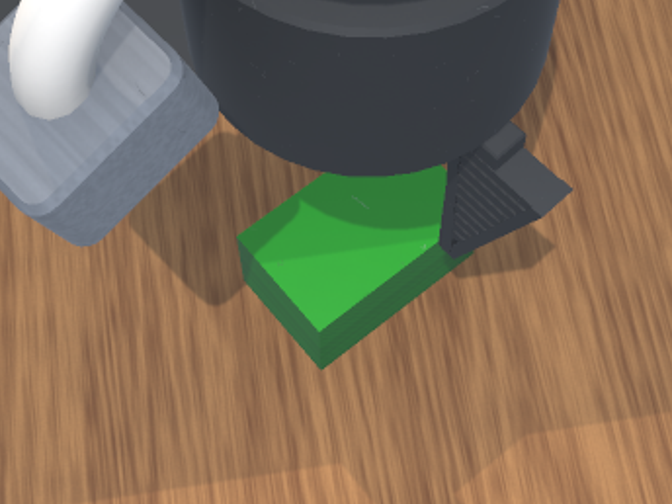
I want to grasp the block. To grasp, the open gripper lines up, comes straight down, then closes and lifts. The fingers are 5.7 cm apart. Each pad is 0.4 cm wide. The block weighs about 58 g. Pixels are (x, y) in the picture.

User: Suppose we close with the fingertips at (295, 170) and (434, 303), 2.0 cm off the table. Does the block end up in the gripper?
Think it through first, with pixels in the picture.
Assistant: Way in: clear.
The fingers overlap it by 1.1 cm from their tips.
Width at the pads: 3.6 cm
Once gripped, the pads press on it head-on.
Weight: about 58 g
Center of mass: (359, 245), 0.2 cm horizontally from the middle of where it's gripped
The pads can hold that.
Answer: Yes.
